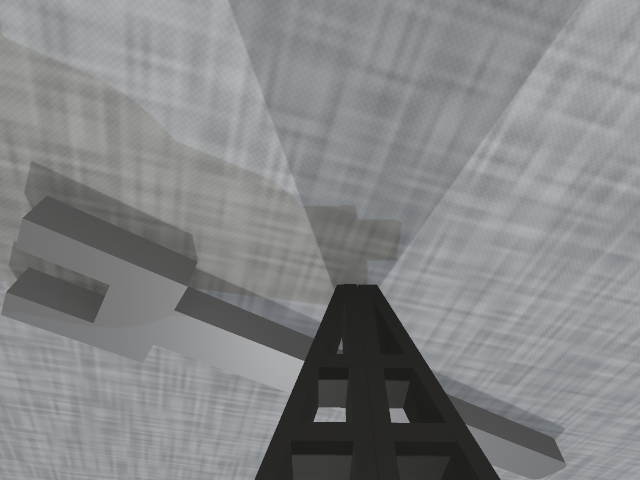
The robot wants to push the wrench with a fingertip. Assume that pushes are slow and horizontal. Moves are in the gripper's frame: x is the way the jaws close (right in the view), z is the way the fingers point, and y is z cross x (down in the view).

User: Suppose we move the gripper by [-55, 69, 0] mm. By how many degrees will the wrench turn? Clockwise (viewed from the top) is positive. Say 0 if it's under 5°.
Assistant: -35

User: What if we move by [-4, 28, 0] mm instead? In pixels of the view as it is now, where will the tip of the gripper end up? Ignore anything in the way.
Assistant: [336, 366]
